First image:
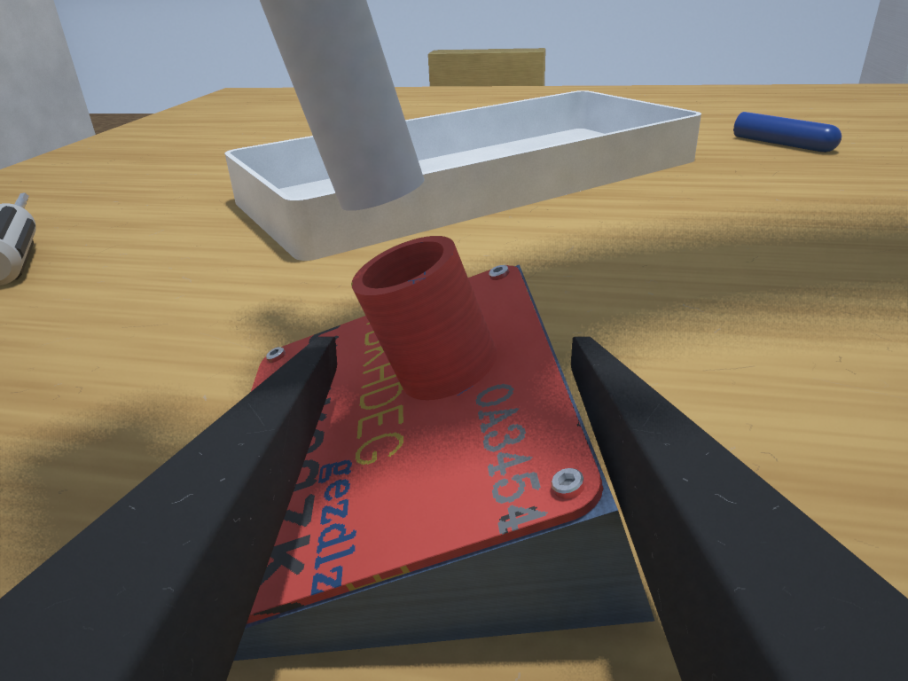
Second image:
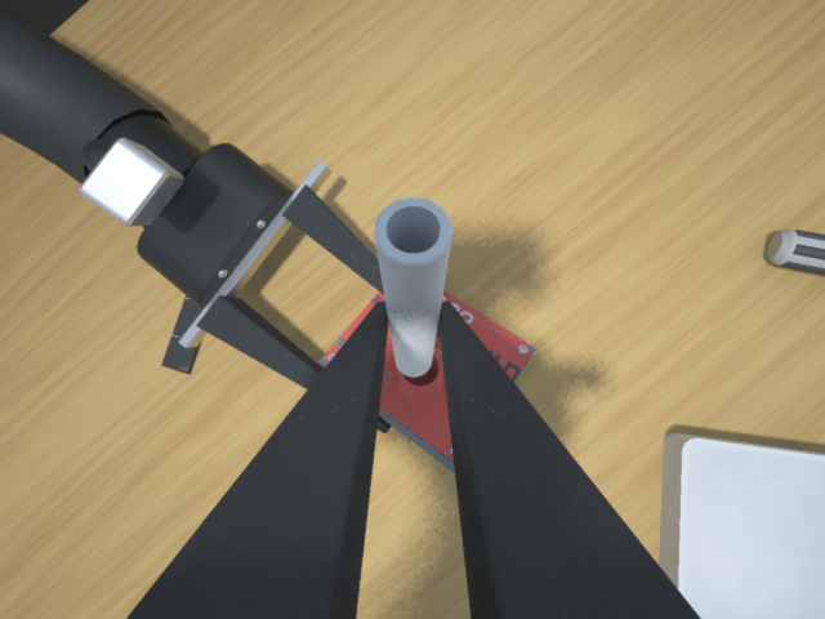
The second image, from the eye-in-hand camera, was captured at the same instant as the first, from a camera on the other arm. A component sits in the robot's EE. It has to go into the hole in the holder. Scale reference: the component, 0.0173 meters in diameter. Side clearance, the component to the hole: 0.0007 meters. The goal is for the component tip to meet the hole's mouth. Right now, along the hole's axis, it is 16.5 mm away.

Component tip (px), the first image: (382, 192)
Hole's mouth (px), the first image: (402, 264)
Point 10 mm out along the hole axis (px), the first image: (383, 222)
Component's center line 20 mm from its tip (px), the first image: (345, 89)
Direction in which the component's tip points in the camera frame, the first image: [0.29, 0.84, 0.46]
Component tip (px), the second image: (413, 358)
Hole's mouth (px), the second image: (420, 367)
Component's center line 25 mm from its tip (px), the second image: (413, 344)
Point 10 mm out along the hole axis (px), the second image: (420, 361)
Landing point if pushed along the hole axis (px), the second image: (413, 369)
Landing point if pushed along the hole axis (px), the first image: (414, 264)
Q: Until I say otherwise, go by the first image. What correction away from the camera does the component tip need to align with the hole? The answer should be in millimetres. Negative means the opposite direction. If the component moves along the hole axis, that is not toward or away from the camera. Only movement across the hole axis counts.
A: 2.6
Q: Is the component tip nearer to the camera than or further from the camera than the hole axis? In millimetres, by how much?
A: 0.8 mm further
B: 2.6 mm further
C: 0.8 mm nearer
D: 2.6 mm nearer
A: D
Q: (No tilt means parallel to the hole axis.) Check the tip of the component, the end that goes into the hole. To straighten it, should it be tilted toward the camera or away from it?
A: Away from it
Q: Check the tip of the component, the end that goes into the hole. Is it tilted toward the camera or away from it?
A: Toward the camera
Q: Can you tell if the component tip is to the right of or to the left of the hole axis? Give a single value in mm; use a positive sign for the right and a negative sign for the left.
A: 2.2
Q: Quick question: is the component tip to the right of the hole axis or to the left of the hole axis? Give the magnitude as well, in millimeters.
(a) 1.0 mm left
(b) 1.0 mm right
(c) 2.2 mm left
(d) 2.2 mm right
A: d
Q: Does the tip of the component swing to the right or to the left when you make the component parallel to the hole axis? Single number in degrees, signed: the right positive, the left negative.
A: 4
